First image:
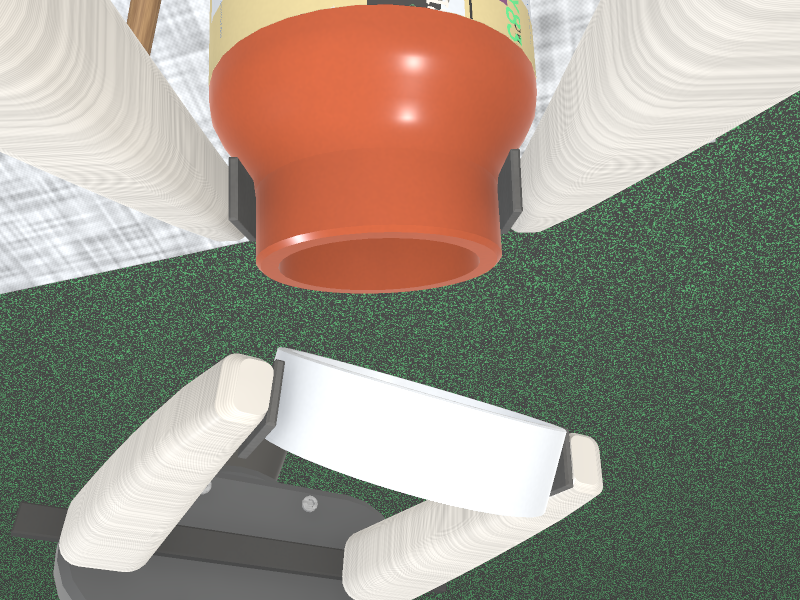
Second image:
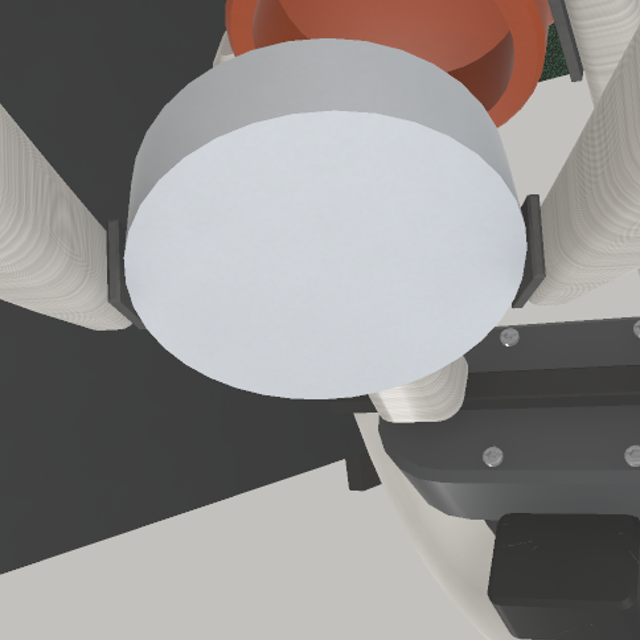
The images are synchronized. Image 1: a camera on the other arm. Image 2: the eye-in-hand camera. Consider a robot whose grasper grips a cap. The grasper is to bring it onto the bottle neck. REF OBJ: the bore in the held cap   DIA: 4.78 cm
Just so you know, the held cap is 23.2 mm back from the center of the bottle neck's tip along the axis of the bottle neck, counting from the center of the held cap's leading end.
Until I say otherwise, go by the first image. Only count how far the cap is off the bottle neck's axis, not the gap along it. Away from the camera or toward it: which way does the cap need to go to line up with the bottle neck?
away
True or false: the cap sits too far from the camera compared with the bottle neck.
False
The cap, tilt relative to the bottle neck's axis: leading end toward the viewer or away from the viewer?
toward
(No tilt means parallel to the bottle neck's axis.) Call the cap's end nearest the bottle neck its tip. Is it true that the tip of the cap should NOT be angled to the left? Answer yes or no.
no
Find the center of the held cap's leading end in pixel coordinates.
(420, 387)
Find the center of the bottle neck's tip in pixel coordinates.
(379, 267)
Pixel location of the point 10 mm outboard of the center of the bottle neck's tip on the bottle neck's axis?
(381, 319)
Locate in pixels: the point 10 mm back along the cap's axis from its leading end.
(405, 441)
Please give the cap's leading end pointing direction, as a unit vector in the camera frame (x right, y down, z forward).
[0.28, -0.96, 0.07]
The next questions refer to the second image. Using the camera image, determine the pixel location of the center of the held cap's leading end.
(321, 206)
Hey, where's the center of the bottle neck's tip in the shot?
(381, 54)
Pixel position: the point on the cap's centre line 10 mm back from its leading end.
(325, 256)
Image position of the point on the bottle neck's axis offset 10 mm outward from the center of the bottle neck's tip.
(370, 109)
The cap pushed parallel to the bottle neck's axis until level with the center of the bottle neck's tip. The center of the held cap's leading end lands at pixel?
(349, 78)
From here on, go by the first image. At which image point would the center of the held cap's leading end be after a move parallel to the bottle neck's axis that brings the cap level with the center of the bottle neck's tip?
(415, 261)
